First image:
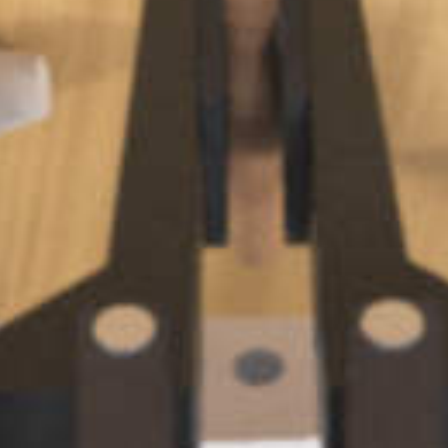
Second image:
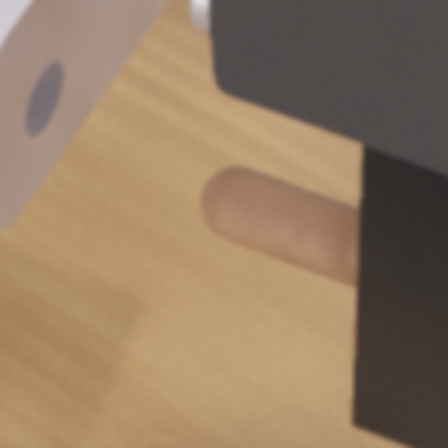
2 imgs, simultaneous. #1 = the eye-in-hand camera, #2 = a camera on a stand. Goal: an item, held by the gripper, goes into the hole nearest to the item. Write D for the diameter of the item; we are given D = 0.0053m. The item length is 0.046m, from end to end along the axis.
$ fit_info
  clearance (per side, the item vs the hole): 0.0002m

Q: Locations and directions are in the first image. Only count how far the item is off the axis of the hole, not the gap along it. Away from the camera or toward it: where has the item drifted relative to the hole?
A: Away from it
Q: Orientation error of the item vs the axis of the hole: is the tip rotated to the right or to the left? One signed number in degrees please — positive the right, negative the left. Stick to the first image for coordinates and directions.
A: 0
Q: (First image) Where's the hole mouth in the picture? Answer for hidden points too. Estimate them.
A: (258, 367)
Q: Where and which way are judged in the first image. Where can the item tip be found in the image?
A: (256, 261)
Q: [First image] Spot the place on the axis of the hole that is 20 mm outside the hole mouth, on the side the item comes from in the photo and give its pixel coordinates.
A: (255, 230)
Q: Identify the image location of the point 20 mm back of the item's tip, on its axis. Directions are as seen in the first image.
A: (253, 113)
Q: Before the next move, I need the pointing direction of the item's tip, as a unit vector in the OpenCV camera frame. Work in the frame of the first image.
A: [0.03, 0.78, 0.63]
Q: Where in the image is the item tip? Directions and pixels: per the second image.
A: (204, 191)
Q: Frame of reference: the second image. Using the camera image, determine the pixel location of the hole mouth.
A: (44, 99)
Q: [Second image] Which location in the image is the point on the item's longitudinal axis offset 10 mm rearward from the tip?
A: (334, 239)
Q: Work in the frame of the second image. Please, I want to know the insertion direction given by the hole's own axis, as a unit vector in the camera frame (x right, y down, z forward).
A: [-0.91, -0.32, 0.28]
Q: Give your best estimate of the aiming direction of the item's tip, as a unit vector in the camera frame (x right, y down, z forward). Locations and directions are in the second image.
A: [-0.91, -0.32, 0.28]
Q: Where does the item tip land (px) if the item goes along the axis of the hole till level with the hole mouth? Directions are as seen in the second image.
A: (46, 133)
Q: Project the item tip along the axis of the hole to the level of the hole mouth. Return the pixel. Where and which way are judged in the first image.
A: (258, 344)
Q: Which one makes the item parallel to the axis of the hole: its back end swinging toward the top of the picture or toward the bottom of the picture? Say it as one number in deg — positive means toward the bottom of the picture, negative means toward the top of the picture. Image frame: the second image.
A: 0
